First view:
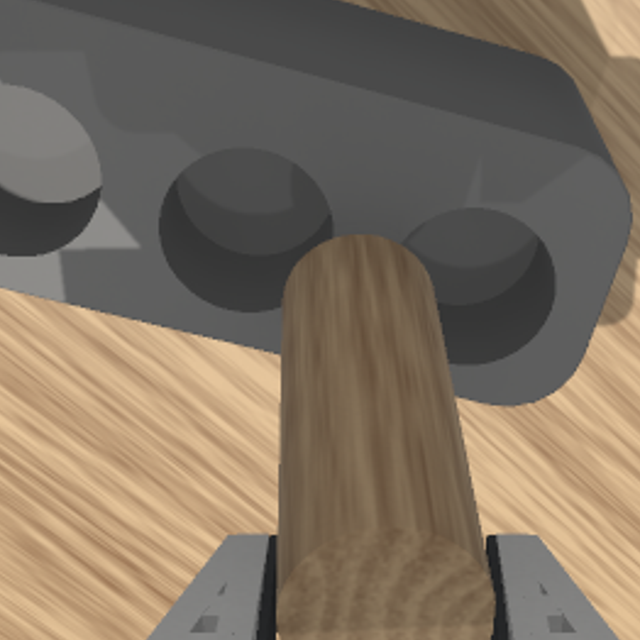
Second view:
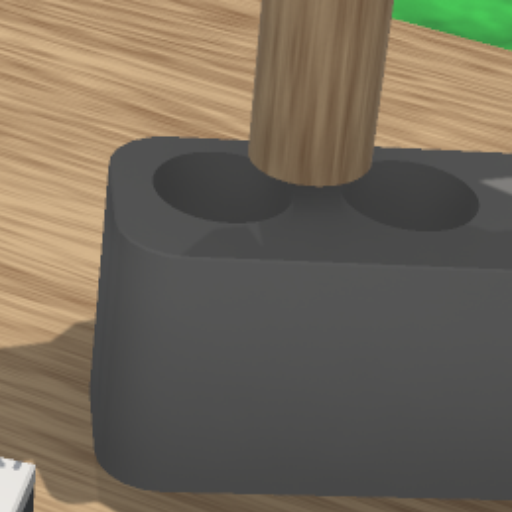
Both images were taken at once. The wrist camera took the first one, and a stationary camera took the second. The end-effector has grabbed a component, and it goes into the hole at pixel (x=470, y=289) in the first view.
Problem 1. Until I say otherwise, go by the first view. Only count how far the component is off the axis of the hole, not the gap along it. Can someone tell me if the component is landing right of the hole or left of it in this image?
It's landing left of it.
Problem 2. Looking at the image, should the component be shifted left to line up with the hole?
No
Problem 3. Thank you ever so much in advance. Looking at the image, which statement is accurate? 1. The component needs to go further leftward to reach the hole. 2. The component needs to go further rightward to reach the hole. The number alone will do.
2
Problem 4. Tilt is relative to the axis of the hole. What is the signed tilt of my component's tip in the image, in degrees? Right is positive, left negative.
-2°
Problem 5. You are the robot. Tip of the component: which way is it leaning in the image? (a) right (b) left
b
